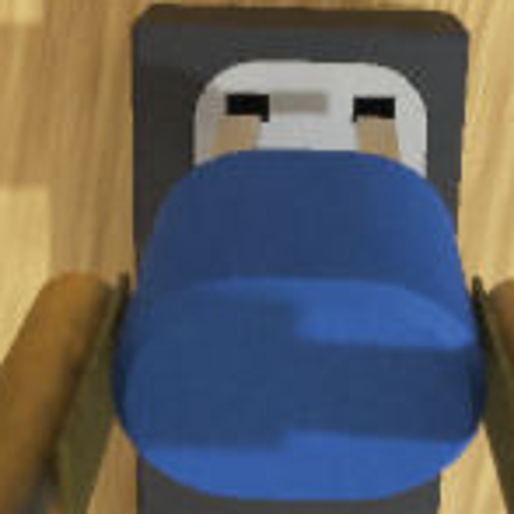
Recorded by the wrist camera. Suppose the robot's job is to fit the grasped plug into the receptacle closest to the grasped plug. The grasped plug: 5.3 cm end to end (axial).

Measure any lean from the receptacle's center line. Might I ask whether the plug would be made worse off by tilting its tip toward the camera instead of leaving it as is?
Yes
